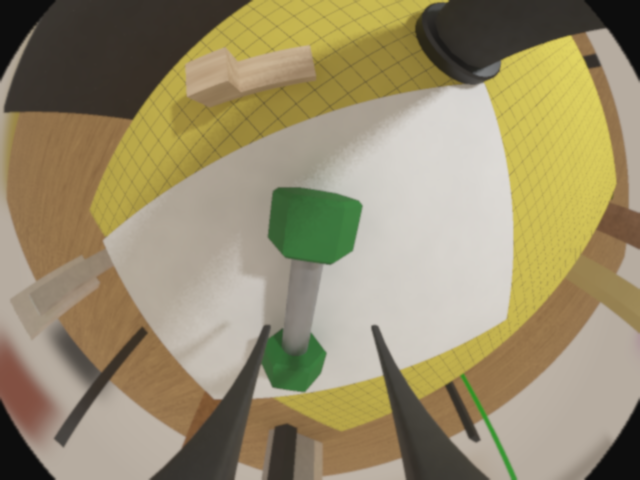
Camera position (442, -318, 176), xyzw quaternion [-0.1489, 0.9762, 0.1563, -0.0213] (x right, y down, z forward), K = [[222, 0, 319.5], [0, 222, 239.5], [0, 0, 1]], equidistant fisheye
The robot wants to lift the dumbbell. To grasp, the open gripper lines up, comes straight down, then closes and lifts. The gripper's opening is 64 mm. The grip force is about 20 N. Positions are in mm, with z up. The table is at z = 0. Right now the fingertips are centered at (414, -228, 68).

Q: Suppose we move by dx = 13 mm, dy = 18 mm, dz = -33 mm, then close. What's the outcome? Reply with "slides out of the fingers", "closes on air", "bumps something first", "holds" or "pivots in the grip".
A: slides out of the fingers

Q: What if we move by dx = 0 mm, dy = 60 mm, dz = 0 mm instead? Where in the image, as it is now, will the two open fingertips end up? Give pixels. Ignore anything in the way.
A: (258, 376) and (338, 379)

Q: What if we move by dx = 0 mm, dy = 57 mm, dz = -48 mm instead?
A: (269, 336) and (336, 338)

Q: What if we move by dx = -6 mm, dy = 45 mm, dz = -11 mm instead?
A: (271, 358) and (351, 359)

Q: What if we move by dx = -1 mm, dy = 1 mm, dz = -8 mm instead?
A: (274, 319) and (369, 319)
